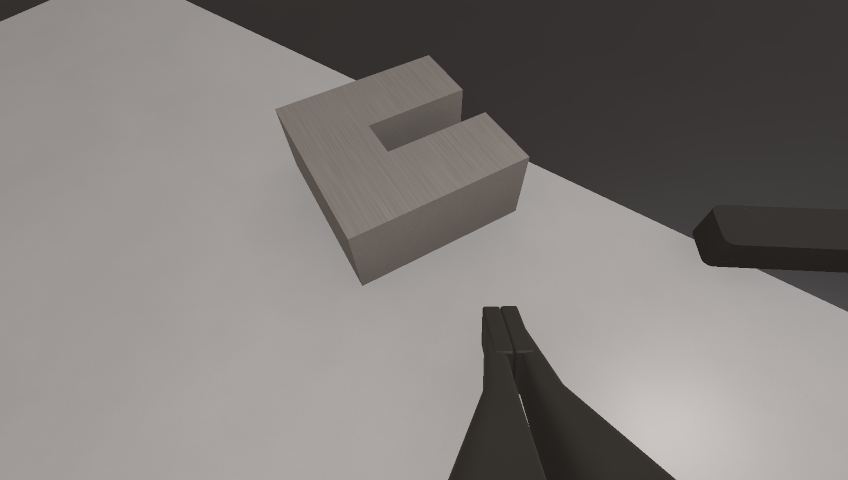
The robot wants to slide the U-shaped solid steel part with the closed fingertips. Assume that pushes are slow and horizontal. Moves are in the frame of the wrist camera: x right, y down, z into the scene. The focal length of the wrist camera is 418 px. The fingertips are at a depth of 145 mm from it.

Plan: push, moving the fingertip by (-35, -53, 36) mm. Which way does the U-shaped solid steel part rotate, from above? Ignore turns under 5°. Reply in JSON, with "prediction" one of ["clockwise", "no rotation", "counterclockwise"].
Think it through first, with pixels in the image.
The push goes from (498, 325) to (403, 187).
In the image, it goes mostly up.
The center of mass is at (393, 163). Projected to the push's height, it's at (394, 175).
The push's line passes through the center of mass.
Pushing up, through the center of mass, slides it with almost no turn.
Answer: {"prediction": "no rotation"}
